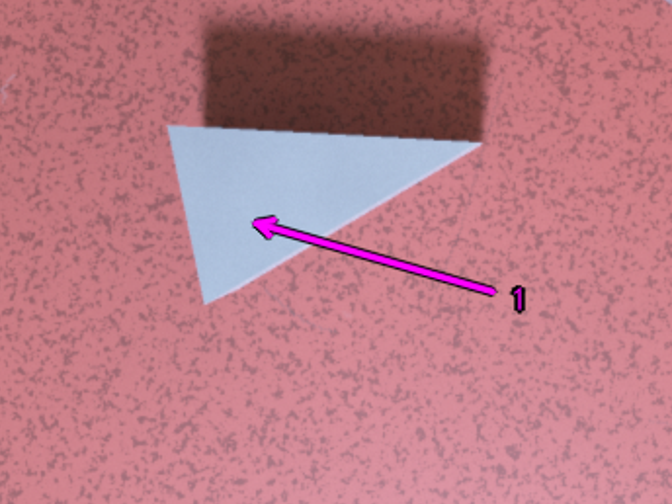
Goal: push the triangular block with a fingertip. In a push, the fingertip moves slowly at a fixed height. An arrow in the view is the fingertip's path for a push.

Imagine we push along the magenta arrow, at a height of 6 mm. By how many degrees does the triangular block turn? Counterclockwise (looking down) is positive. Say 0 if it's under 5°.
-31
